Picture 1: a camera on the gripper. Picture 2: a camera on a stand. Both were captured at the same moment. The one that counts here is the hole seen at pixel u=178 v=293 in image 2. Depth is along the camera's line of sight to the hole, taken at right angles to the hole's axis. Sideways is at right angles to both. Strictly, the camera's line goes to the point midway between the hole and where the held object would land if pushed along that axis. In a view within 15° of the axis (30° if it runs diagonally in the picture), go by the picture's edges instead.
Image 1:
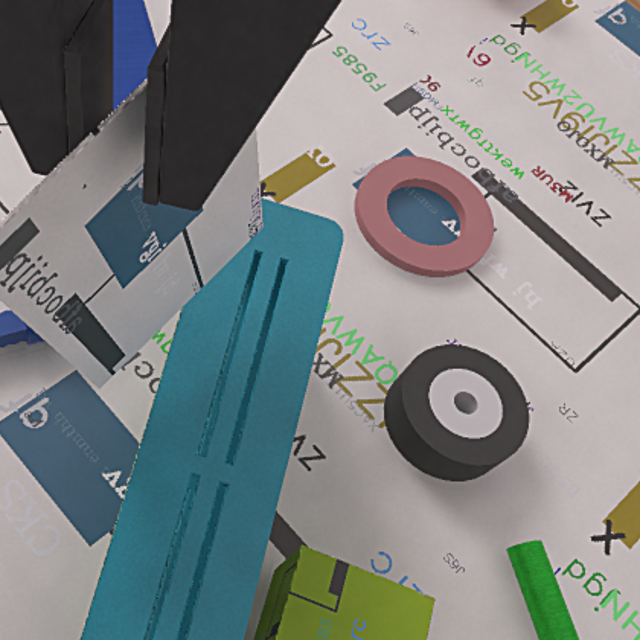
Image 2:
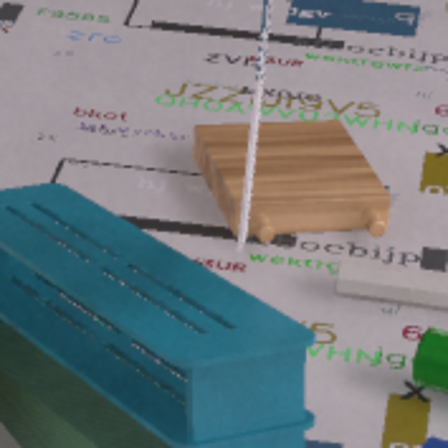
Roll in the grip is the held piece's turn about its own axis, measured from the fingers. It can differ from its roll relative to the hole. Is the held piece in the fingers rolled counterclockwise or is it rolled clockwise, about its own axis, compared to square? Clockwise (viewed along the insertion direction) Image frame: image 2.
clockwise
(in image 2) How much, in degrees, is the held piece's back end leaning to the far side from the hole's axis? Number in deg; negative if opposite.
13
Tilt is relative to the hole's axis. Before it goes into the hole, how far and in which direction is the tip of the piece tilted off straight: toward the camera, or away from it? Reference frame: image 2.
13° toward the camera
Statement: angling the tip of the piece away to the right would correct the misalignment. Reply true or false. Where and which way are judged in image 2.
true
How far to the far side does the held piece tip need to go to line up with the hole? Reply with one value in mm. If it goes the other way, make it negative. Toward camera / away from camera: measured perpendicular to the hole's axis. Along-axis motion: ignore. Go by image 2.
-4.4
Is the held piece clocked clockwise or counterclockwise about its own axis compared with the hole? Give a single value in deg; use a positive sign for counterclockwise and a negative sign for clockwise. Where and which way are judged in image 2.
-30
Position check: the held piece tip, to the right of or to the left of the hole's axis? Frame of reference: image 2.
right
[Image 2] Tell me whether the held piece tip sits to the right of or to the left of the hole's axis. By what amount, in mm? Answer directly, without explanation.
right, 14.6 mm
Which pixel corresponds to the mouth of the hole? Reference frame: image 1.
(231, 349)
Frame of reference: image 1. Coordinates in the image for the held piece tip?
(180, 306)
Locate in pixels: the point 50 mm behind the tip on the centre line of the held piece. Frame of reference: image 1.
(145, 225)
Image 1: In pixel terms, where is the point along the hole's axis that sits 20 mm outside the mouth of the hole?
(247, 320)
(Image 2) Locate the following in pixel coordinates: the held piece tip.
(241, 244)
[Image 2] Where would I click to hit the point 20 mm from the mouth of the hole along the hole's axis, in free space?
(176, 207)
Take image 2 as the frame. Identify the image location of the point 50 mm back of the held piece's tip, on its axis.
(266, 17)
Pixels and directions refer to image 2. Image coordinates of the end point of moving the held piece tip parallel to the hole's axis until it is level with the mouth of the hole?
(242, 286)
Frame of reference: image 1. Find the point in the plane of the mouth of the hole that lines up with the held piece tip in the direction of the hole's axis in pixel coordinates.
(175, 321)
